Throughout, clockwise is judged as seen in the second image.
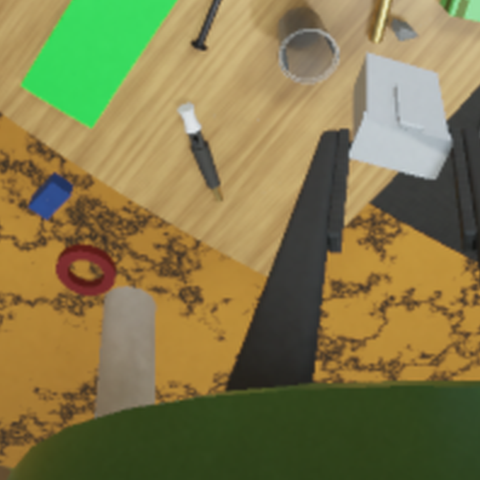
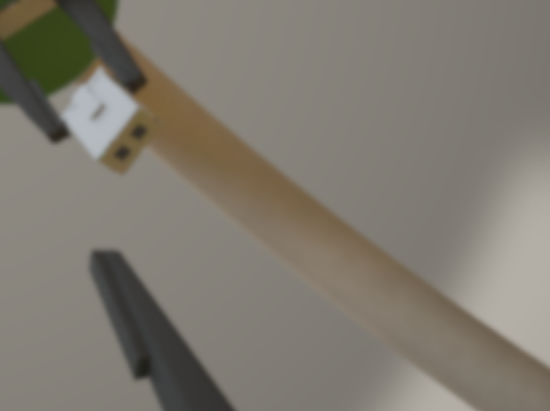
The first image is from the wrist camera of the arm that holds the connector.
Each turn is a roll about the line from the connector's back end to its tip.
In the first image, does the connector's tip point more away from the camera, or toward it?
away
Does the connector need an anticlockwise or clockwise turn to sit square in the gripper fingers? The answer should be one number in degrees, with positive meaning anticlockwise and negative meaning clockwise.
-20.6
